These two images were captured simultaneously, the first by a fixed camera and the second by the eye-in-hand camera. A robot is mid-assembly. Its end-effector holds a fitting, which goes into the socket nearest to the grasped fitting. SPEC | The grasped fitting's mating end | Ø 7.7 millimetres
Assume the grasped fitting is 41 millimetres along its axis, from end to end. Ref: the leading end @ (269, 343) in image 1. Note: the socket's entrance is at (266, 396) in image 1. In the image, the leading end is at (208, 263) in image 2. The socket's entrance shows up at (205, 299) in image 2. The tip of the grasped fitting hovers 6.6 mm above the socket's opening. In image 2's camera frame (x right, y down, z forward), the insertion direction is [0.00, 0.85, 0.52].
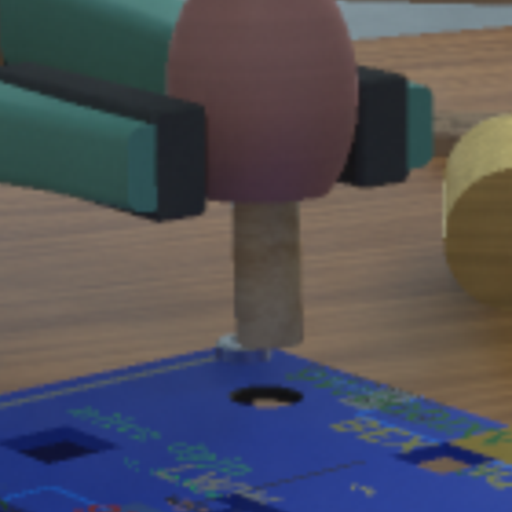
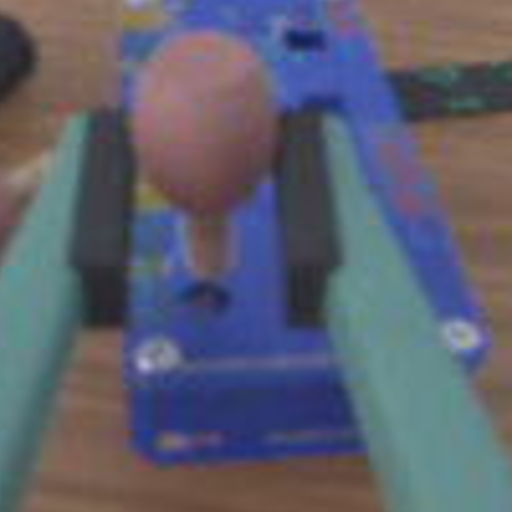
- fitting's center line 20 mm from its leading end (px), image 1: (264, 168)
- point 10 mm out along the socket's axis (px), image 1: (266, 311)
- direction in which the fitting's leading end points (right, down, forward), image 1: [0.04, 0.99, 0.14]
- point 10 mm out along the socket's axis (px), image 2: (205, 253)
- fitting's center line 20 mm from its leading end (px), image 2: (205, 171)
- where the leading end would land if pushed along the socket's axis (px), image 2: (208, 294)
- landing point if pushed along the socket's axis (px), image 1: (269, 399)
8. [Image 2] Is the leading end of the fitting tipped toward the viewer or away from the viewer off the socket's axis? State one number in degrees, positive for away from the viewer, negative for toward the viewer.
6
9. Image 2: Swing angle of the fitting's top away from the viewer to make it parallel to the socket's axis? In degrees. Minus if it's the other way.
6
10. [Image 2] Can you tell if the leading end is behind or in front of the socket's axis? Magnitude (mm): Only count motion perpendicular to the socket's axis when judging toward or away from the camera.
behind, 1 mm
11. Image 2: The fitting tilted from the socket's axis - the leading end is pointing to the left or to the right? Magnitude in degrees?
right, 1 deg
